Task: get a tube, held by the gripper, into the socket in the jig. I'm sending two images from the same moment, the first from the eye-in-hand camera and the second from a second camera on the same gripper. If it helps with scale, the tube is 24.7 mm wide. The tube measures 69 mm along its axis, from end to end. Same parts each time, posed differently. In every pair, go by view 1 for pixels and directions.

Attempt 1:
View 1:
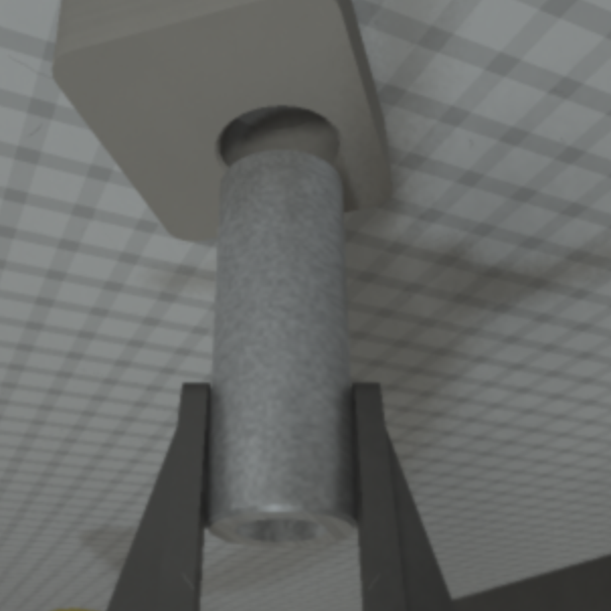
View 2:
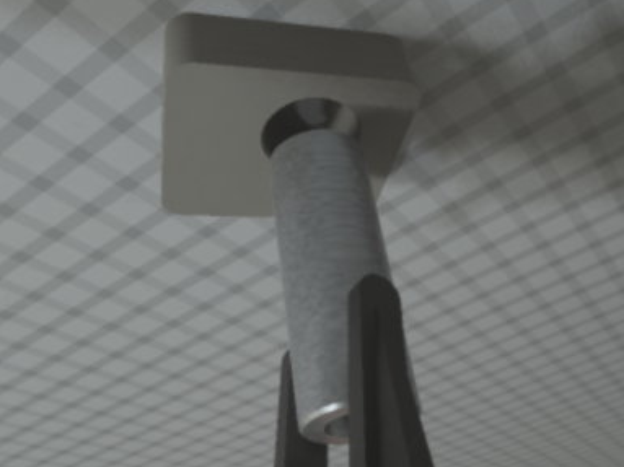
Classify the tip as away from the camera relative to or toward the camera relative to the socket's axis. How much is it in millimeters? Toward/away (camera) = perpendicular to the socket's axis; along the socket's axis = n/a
0 mm

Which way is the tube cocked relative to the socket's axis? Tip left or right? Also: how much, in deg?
Right, 2°

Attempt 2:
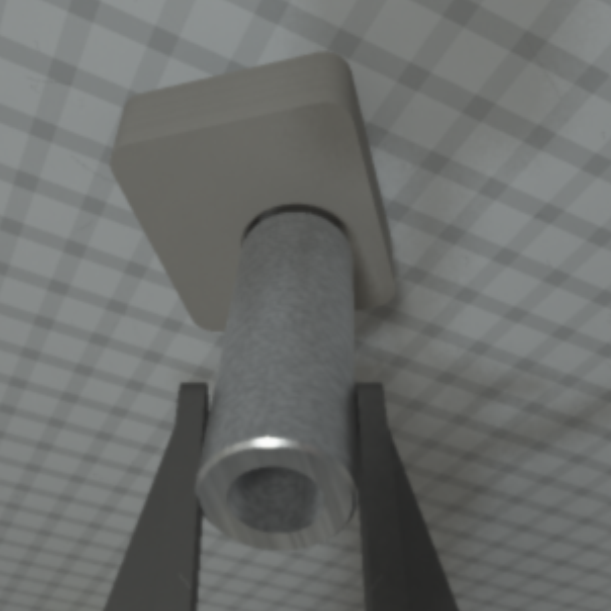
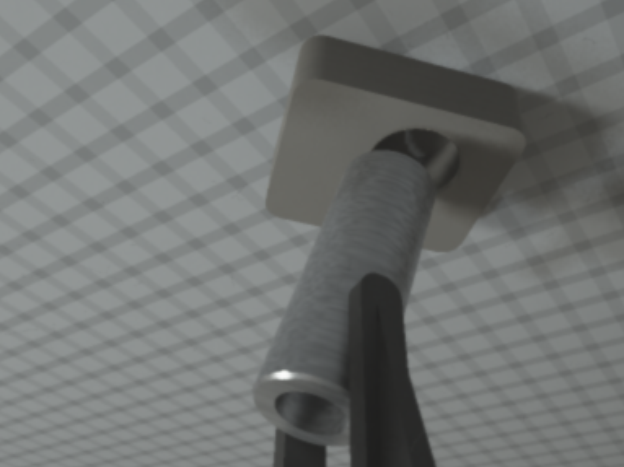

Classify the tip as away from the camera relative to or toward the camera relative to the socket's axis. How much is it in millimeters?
Toward, 8 mm

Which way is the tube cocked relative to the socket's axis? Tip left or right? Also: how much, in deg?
Right, 2°

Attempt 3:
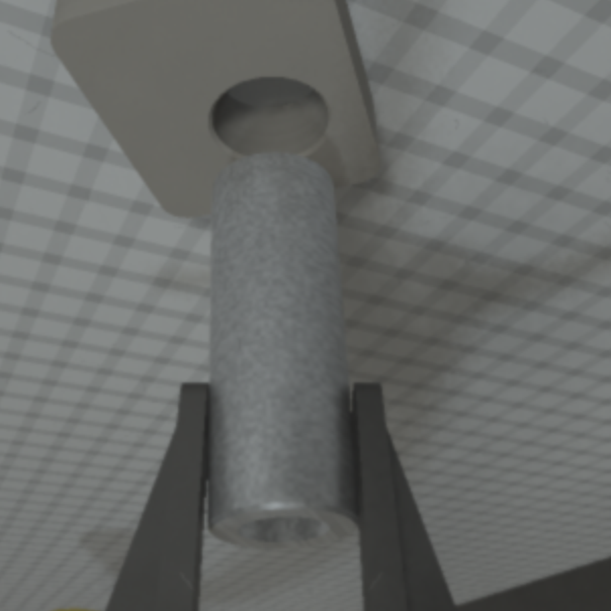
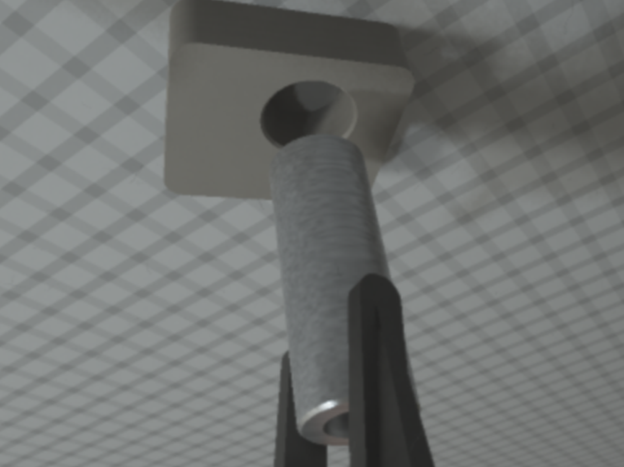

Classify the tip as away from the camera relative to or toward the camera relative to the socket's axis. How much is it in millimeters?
0 mm

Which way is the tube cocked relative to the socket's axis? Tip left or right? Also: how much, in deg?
0°

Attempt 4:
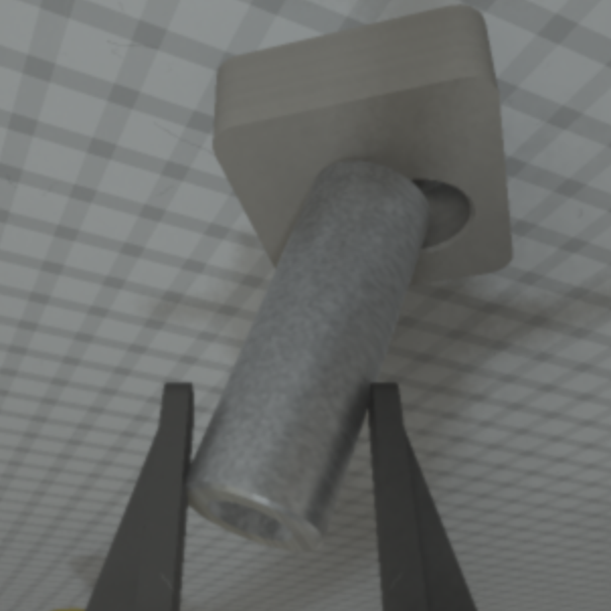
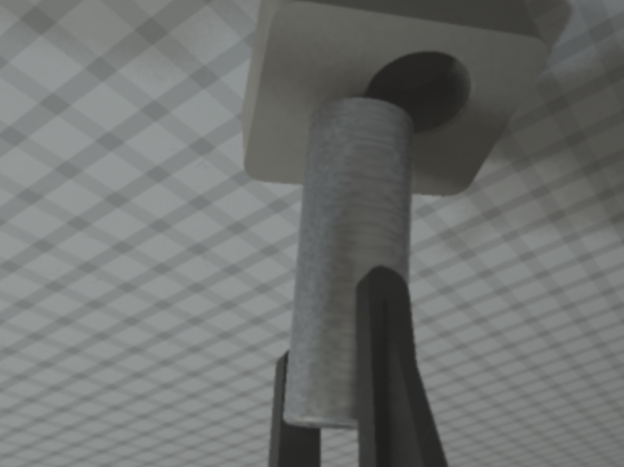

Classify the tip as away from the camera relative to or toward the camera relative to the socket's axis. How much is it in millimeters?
Toward, 12 mm

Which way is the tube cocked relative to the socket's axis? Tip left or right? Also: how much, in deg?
Right, 19°
